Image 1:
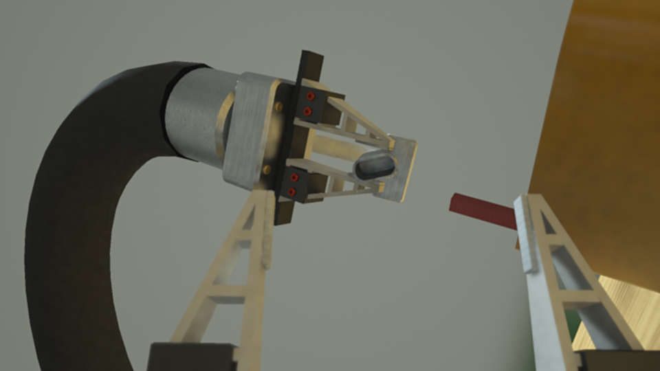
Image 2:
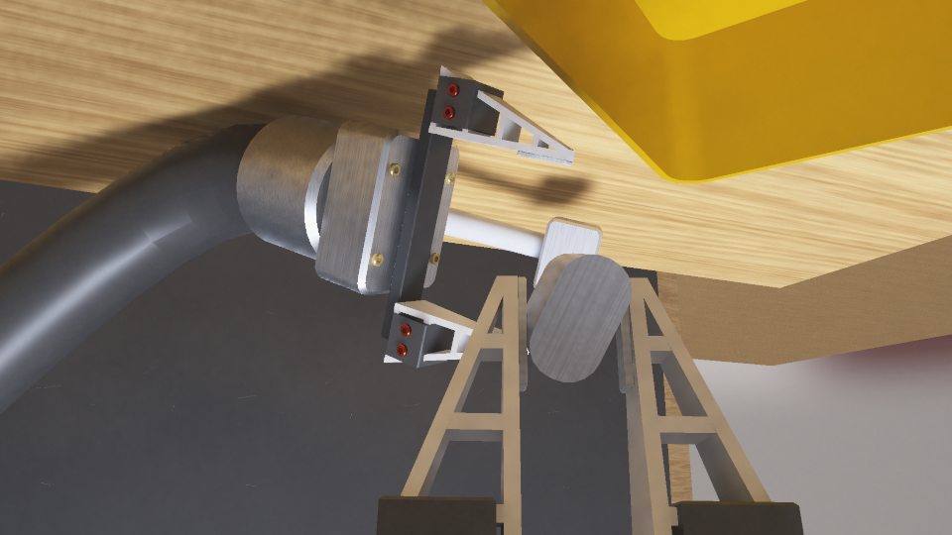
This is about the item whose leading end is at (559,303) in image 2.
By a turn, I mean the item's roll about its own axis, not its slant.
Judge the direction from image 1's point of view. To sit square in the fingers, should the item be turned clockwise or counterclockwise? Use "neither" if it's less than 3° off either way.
clockwise
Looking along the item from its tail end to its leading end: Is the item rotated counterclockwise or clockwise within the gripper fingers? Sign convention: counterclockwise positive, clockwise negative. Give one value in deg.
-26
